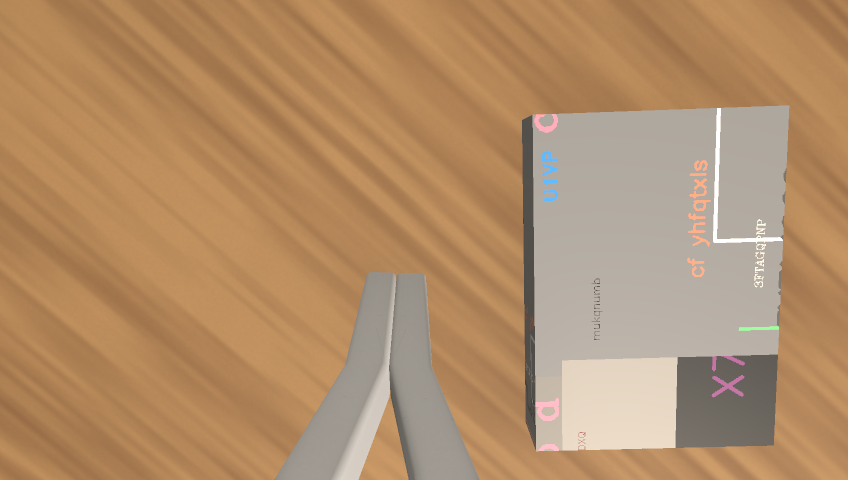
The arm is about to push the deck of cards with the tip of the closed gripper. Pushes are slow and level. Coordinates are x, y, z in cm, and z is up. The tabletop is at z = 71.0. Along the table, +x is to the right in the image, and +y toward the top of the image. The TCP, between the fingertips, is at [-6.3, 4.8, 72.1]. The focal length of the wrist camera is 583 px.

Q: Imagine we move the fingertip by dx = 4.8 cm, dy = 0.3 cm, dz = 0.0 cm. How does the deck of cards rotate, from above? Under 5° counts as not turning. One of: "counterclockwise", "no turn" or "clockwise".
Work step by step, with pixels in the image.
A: The push goes from [396, 292] to [588, 280].
In the image, it goes mostly right.
The center of mass is at [644, 278]. Projected to the push's height, it's at [648, 281].
The push's line passes through the center of mass.
Pushing right, through the center of mass, slides it with almost no turn.
Answer: no turn
